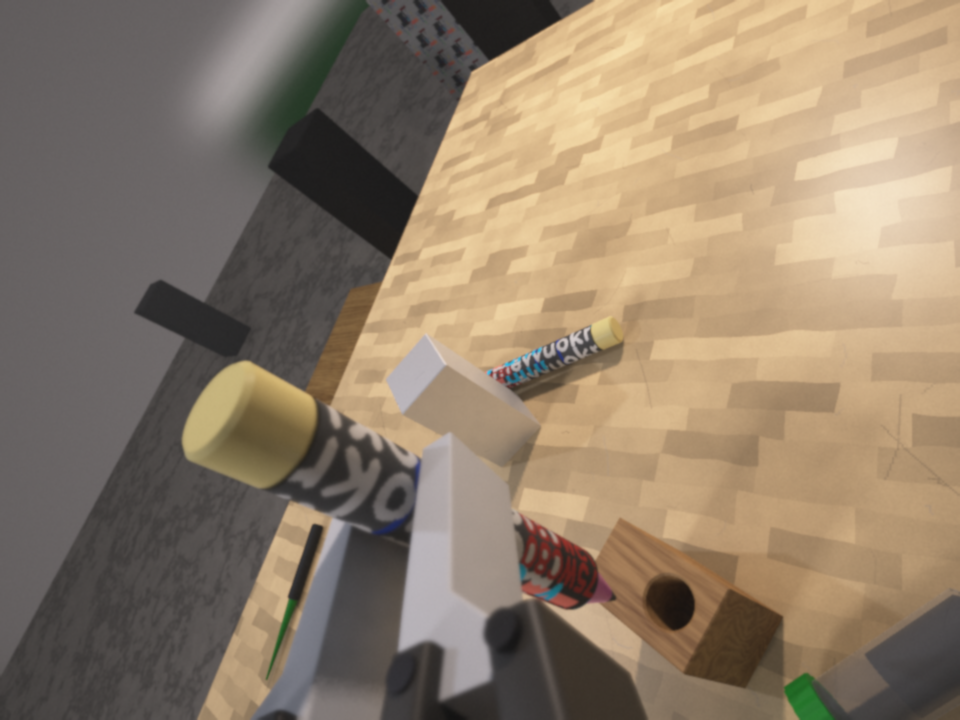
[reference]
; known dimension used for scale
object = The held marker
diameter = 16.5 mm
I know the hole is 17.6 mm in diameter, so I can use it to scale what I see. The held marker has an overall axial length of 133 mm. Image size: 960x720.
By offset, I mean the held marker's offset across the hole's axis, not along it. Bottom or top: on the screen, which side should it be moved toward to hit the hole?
top

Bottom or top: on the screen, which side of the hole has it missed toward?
bottom

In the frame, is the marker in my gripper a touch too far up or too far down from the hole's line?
down

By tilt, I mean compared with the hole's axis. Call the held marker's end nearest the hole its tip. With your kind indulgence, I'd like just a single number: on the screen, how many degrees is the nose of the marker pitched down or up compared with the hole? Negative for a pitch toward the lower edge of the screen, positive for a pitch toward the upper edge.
-2.6°

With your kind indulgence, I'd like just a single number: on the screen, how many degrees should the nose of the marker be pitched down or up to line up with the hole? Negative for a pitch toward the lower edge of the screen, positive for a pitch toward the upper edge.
+2.6°

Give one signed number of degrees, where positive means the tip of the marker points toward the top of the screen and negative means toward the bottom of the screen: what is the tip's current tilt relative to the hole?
-2.6

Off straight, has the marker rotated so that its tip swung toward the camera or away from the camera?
Away from the camera

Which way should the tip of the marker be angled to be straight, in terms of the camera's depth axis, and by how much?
Toward the camera, 2.3°

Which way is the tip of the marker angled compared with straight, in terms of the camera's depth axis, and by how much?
Away from the camera, 2.3°
